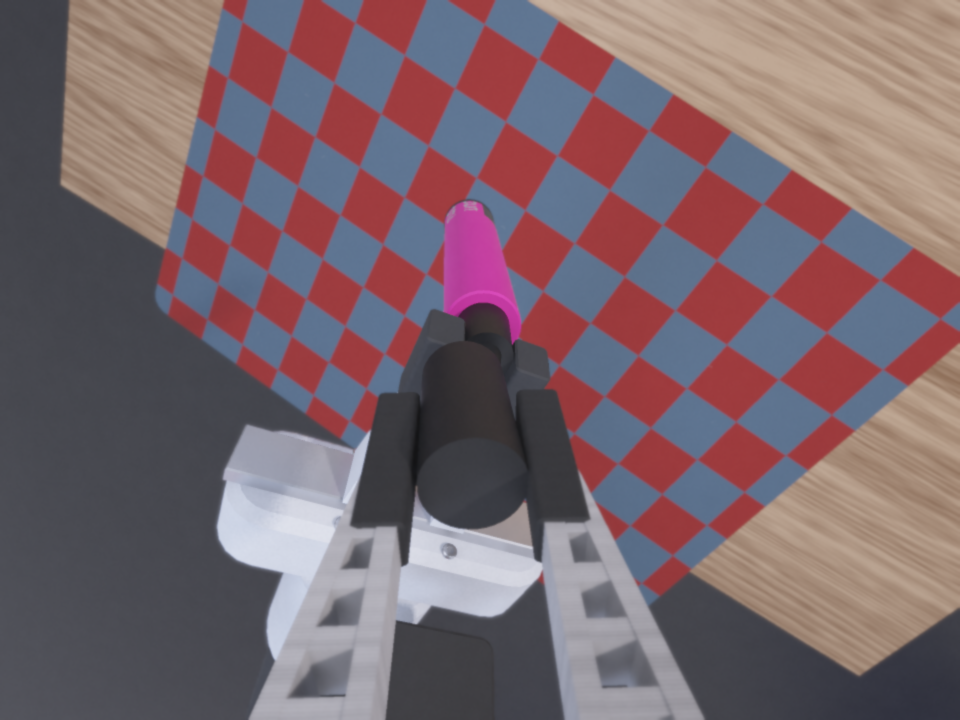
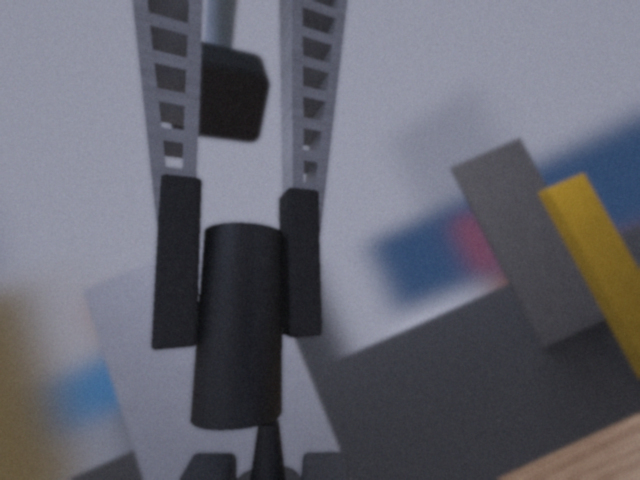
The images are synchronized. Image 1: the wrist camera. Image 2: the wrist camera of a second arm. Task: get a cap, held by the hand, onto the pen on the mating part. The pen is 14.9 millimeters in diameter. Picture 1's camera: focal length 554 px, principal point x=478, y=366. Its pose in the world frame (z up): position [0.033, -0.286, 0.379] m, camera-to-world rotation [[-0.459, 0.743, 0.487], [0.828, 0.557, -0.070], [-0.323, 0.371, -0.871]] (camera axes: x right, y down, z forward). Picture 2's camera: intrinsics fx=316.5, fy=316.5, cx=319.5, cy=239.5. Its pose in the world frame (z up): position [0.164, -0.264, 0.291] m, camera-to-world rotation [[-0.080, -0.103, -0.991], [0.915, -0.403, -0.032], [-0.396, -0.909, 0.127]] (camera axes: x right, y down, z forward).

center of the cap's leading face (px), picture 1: x=462, y=377
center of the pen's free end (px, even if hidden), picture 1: x=489, y=379
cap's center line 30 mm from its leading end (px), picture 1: x=470, y=453
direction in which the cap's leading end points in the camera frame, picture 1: [-0.07, -0.43, 0.90]
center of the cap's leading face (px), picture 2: x=237, y=416
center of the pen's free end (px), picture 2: x=268, y=422
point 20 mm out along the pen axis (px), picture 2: x=270, y=322
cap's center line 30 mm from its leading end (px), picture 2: x=243, y=272
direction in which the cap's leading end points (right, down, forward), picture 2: [0.02, 0.97, -0.26]
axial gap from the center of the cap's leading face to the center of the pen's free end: 1.4 mm
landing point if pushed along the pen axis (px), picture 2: x=237, y=424
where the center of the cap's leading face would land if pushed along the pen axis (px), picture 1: x=462, y=374
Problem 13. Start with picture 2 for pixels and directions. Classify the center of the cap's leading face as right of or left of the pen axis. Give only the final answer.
left
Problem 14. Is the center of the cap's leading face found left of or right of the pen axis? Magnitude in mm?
left, 6.3 mm
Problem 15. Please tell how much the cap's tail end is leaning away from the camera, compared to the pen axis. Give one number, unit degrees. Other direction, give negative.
4
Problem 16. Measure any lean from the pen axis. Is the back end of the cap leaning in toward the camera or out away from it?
away
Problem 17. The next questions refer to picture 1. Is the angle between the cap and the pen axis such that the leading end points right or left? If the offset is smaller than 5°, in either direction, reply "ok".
ok
